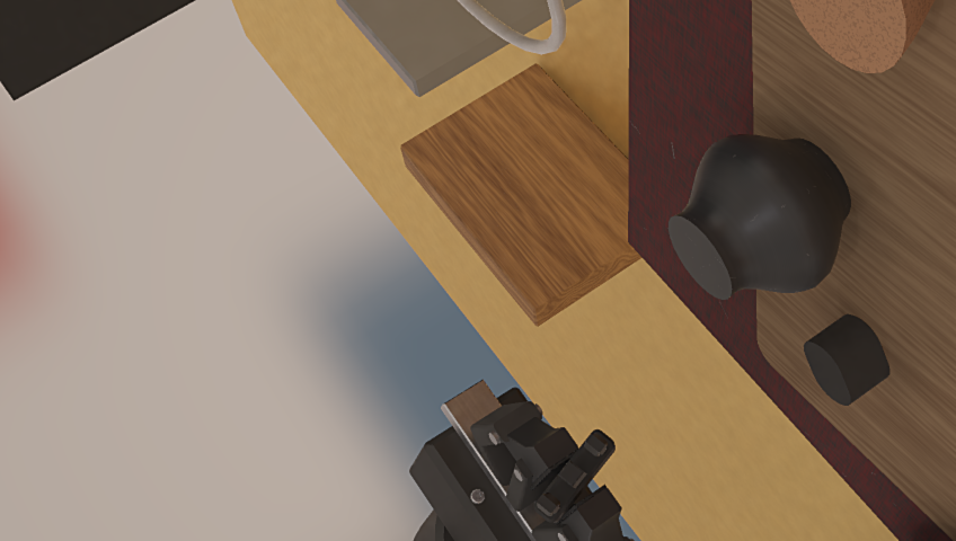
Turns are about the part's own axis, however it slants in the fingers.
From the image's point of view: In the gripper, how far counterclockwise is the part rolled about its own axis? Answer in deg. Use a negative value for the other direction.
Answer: 15.7

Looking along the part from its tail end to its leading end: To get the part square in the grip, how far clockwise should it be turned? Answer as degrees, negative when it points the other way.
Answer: -15.7

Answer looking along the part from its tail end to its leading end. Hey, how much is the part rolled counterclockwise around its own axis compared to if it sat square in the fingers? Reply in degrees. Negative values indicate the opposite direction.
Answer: -15.7
